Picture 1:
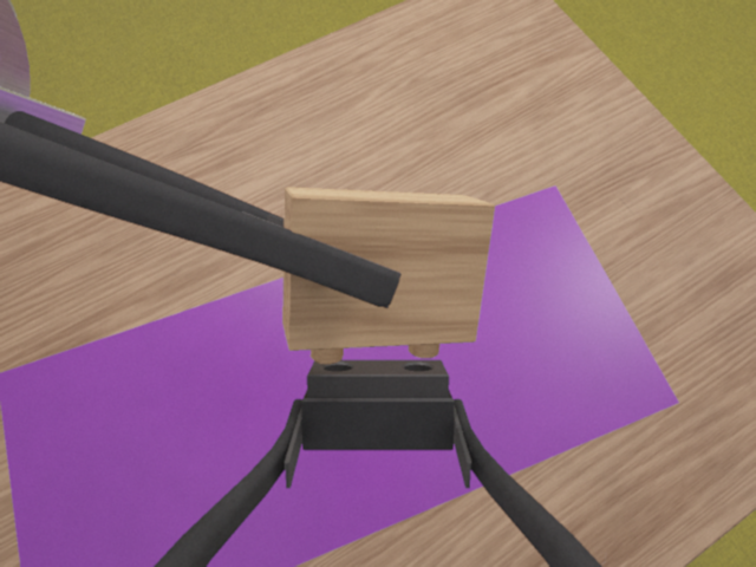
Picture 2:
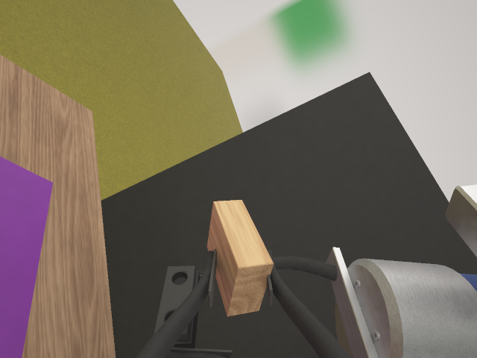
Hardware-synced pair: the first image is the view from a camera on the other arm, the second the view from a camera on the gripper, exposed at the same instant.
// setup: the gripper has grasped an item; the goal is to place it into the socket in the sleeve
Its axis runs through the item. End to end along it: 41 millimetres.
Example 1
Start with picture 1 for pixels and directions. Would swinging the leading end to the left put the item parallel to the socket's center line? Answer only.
No
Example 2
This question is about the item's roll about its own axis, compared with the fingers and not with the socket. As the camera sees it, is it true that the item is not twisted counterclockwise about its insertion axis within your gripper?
No
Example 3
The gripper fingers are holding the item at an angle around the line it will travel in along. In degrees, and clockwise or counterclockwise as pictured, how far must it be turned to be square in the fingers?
16.4 degrees, clockwise
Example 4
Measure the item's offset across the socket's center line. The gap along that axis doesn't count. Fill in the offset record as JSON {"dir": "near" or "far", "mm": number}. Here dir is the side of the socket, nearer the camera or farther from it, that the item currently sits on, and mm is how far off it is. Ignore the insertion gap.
{"dir": "near", "mm": 31}
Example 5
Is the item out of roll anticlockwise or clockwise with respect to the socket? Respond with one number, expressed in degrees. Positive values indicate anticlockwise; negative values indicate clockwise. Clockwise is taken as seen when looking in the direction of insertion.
+16.0
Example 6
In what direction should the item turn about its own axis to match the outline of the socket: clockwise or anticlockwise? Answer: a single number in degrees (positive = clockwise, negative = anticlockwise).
+16.0
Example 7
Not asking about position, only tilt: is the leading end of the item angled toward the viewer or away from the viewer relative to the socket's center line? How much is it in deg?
Away, 10.0°
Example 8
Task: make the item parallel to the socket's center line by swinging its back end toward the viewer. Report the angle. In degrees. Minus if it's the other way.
-10.0
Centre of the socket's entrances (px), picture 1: (377, 366)
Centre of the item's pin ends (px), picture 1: (376, 355)
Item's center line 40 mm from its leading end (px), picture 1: (388, 199)
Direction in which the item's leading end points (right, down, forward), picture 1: [-0.07, 0.96, 0.29]
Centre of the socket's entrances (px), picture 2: (176, 296)
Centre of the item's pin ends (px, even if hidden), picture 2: (228, 283)
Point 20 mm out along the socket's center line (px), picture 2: (171, 275)
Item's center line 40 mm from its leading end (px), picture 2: (240, 230)
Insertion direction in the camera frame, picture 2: [0.02, 0.80, 0.60]
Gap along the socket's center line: 12 mm
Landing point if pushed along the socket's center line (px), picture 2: (229, 295)
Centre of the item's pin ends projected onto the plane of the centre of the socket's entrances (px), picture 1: (376, 400)
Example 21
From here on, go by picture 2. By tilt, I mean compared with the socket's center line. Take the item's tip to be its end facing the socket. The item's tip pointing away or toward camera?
toward
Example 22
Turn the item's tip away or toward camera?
away
